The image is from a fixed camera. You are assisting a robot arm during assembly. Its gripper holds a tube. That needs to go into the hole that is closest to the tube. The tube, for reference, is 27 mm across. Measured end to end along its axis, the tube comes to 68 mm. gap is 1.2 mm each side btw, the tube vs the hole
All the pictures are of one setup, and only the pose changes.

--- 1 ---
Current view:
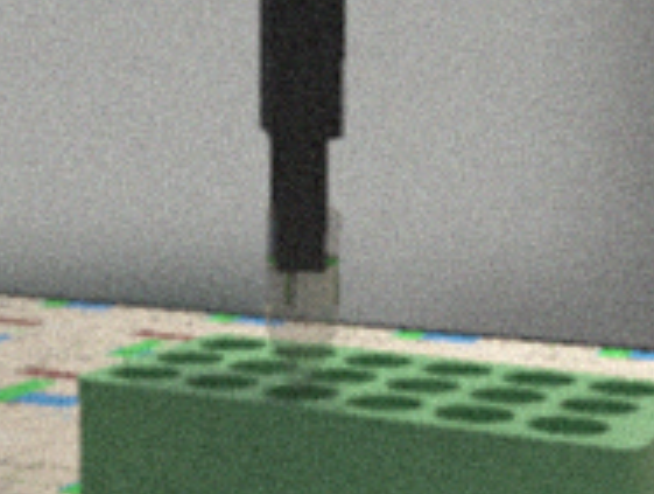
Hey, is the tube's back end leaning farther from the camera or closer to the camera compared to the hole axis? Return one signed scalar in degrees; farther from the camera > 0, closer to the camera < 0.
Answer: 0

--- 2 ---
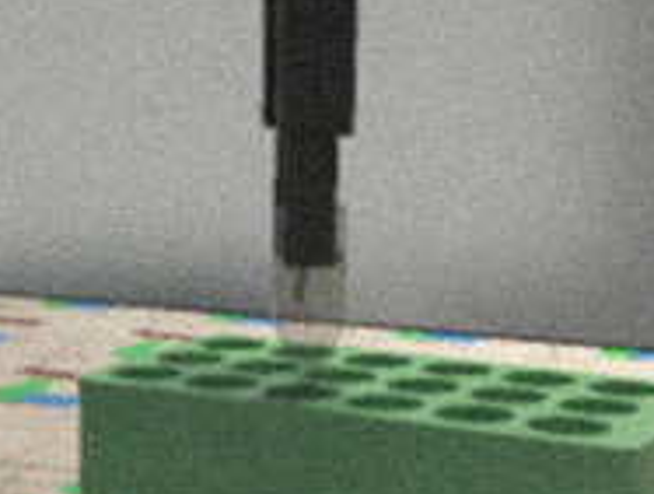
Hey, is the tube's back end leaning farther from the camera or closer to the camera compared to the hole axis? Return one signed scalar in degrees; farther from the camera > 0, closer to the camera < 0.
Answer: 0
